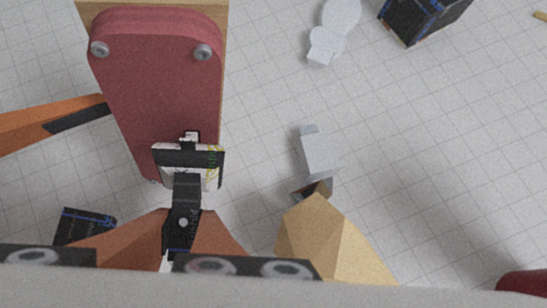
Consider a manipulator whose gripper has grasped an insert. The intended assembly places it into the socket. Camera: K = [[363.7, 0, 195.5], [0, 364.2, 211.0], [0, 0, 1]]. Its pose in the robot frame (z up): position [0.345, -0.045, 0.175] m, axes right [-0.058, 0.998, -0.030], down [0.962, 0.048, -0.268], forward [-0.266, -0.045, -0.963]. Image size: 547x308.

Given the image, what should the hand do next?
It's lined up and straight, so guide it straight in.
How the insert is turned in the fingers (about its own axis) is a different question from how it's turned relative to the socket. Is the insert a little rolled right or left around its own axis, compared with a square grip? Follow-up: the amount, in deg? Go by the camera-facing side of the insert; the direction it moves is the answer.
0 deg
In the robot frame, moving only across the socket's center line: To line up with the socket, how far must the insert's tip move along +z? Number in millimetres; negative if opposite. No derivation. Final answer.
0.0
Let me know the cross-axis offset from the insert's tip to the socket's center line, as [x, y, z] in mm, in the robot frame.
[0.0, 0.1, 0.0]
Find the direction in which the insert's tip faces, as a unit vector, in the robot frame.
[-1.00, 0.00, 0.00]
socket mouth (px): (192, 138)
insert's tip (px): (192, 139)
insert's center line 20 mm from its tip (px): (188, 185)
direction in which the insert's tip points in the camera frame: [0.06, -0.96, 0.27]
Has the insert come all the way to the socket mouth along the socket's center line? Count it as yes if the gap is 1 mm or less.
yes
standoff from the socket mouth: 0.2 mm
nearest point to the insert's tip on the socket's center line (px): (192, 139)
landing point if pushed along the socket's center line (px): (192, 138)
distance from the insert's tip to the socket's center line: 0.1 mm
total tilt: 0 deg
